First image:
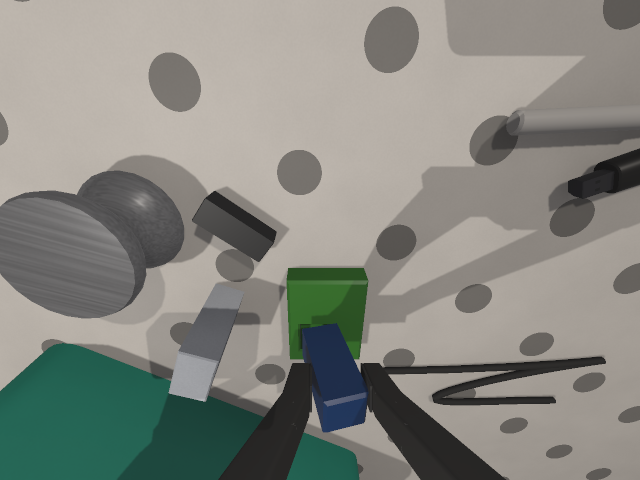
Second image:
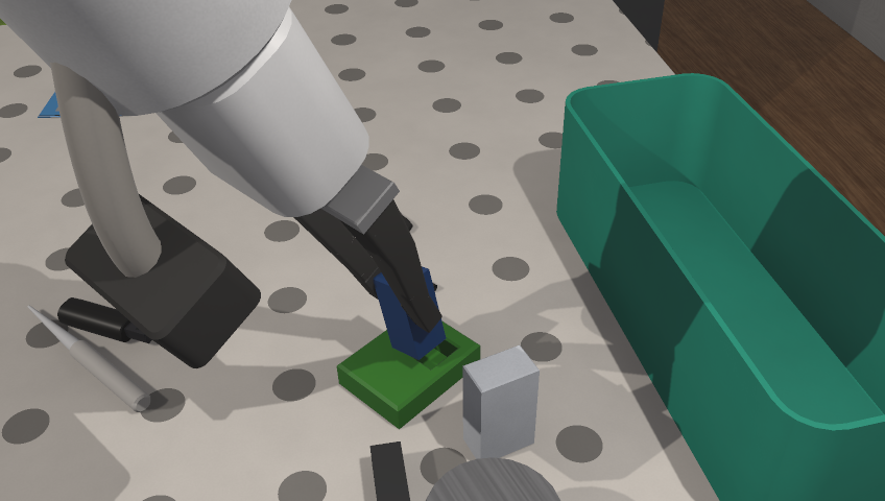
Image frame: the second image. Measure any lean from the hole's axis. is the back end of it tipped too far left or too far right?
left

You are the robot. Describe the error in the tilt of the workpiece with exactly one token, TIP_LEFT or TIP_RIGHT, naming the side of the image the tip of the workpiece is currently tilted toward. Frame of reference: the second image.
TIP_RIGHT

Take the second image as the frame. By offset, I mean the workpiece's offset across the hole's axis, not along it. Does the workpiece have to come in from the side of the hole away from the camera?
No

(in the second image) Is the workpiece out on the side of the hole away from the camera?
No

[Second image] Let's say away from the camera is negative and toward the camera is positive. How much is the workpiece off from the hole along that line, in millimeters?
+3.6 mm

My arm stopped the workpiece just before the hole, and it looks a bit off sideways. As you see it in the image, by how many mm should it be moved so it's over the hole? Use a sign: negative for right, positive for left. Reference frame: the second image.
-4.9 mm

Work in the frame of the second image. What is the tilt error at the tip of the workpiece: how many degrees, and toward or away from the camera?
9° toward the camera

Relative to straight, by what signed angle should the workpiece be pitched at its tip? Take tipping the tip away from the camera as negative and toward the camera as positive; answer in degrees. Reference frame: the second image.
-9°
